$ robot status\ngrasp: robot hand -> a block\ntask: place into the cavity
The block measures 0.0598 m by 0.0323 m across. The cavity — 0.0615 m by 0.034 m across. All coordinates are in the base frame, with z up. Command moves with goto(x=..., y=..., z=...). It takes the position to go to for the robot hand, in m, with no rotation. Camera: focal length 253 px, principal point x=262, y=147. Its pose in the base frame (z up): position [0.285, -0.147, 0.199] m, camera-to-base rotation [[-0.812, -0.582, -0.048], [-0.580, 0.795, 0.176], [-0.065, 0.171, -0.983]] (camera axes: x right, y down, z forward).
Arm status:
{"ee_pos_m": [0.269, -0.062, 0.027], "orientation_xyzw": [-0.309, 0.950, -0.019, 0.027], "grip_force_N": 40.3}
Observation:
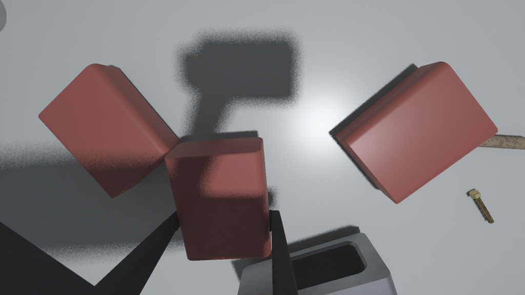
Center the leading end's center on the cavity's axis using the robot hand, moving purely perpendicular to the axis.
goto(x=0.238, y=-0.107, z=0.031)
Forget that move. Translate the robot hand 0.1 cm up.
goto(x=0.269, y=-0.062, z=0.028)
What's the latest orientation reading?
[-0.309, 0.950, -0.019, 0.027]
